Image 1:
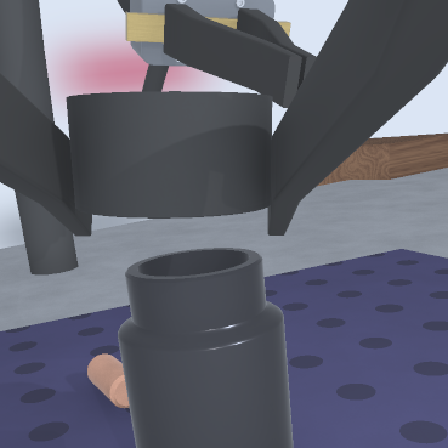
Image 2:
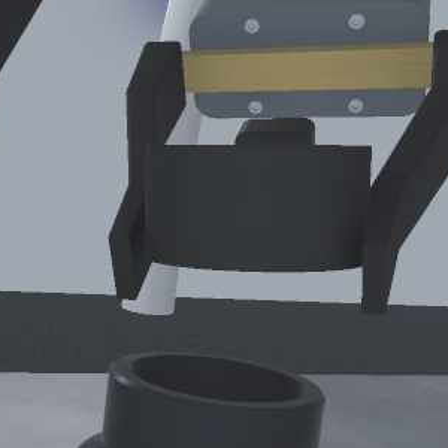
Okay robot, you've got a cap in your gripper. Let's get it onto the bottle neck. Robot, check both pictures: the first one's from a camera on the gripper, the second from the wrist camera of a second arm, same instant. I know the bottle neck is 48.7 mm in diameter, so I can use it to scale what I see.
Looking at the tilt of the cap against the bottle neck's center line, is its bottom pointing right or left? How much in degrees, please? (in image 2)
5 deg right

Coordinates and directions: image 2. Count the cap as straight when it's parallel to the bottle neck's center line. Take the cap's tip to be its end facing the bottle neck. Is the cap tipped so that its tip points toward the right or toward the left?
Its tip points toward the right.

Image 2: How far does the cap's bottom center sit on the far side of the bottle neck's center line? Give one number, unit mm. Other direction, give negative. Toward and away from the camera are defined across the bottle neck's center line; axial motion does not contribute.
32.2

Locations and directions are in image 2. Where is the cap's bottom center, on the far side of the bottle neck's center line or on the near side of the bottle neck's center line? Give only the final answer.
far side

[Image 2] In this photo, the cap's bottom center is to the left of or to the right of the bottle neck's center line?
right

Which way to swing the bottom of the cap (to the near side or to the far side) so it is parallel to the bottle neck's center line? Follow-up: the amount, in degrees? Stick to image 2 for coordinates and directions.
1 deg to the far side

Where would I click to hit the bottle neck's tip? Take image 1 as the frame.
x=193, y=261

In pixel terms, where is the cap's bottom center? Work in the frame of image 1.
x=174, y=204

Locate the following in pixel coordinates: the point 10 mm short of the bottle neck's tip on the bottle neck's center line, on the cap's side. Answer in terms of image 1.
x=190, y=233

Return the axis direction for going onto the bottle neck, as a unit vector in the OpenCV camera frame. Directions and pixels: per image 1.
[0.10, 0.95, 0.30]

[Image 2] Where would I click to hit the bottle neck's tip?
x=215, y=376

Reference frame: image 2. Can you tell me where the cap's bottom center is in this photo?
x=252, y=259

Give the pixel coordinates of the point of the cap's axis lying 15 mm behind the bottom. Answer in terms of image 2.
x=254, y=200

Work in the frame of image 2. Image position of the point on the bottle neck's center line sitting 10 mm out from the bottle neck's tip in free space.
x=221, y=334

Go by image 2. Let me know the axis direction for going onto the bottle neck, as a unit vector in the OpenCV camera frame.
[-0.09, 0.98, 0.15]

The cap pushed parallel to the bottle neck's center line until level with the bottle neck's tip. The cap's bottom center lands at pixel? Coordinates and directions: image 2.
x=241, y=351

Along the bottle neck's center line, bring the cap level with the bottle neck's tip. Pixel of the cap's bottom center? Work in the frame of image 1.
x=184, y=285

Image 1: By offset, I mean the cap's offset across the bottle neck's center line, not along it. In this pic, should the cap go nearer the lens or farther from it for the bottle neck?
Farther

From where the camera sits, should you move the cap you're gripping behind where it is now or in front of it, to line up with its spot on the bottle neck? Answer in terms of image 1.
Behind
